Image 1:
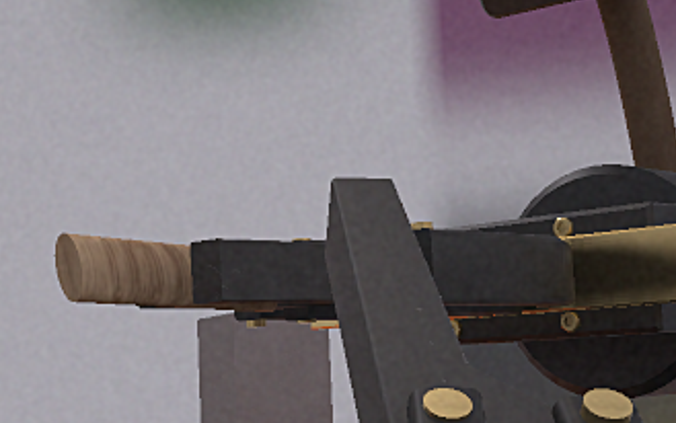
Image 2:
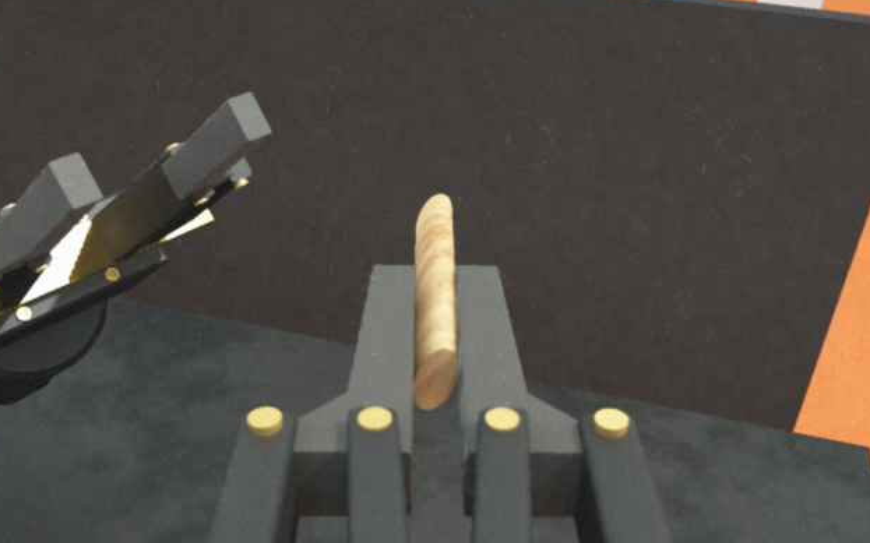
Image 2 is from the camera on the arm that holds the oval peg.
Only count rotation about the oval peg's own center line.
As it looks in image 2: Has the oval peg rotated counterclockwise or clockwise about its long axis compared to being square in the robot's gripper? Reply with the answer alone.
clockwise

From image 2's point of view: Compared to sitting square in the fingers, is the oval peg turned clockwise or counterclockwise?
clockwise

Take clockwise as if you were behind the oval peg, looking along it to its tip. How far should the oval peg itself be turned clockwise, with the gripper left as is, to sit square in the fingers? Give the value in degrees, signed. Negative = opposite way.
-17
